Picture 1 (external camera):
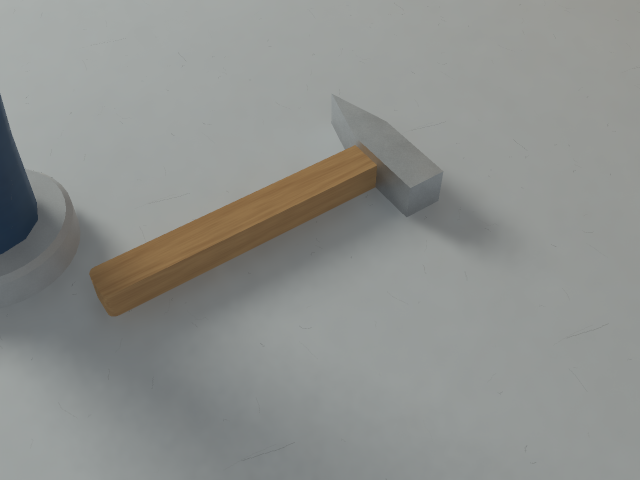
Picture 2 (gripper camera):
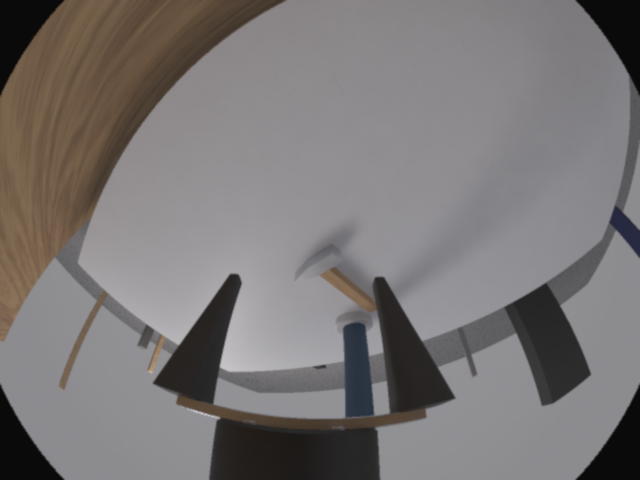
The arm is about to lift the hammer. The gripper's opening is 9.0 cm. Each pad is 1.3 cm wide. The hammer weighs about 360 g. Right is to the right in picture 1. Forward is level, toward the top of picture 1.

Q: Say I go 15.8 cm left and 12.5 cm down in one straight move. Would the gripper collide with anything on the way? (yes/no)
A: no
